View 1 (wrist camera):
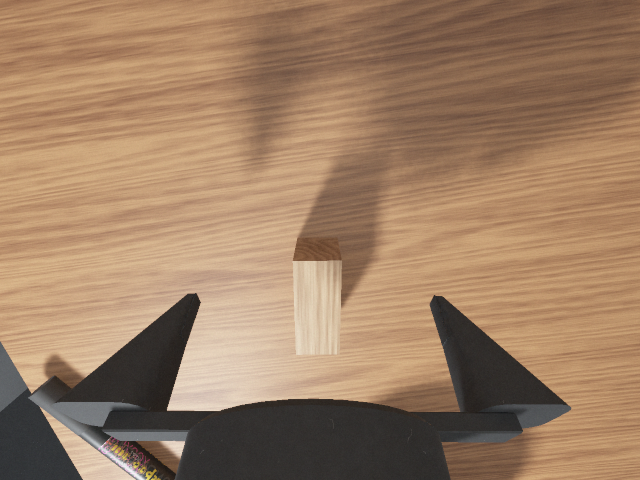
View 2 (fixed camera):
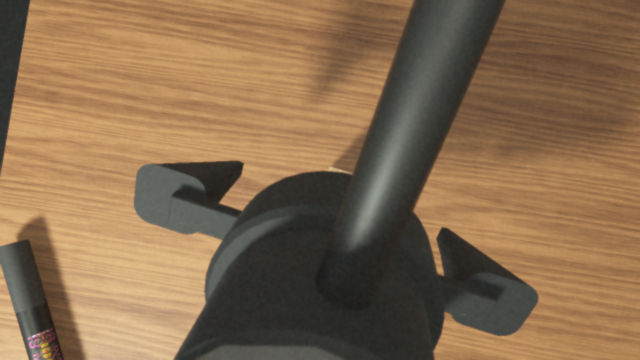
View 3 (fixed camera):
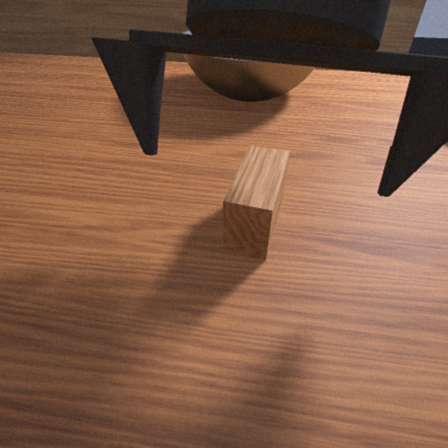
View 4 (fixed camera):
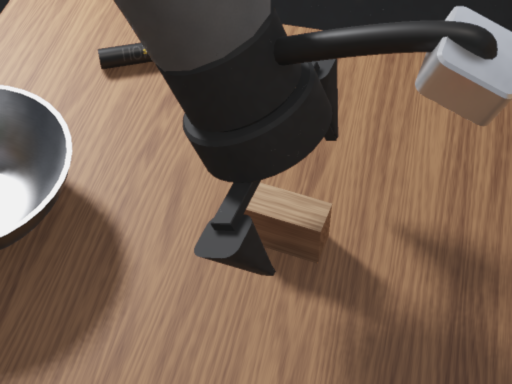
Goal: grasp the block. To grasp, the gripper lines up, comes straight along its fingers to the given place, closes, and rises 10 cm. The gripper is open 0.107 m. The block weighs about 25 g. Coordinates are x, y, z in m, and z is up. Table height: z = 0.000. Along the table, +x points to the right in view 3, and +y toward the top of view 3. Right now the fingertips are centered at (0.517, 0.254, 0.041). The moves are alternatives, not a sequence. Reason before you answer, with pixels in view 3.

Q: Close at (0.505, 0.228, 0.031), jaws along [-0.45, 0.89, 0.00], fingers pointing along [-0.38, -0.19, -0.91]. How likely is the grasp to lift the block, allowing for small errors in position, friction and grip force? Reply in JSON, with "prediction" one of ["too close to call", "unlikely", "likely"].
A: Open fingertips: (186, 166) and (310, 327)
Their height above the table: 0.031 m
Way in: clear.
The fingers overlap it by 0.005 m from their tips.
They only catch its edge, so the first finger pushes it aside.
Answer: {"prediction": "unlikely"}

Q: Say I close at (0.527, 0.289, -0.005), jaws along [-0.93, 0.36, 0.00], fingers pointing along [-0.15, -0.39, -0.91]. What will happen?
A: Open fingertips: (188, 185) and (350, 223)
Their height above the table: -0.005 m
Way in: a finger hits the table at (353, 212).
Answer: A finger hits the table on the way in.
